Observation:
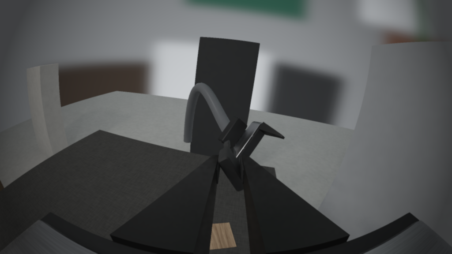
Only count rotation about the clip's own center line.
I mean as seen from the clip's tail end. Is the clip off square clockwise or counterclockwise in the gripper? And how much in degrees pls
30° counterclockwise
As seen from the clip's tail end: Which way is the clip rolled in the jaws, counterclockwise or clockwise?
counterclockwise
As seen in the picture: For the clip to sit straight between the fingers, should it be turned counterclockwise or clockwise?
clockwise
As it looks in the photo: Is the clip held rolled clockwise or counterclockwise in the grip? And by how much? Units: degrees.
30° counterclockwise
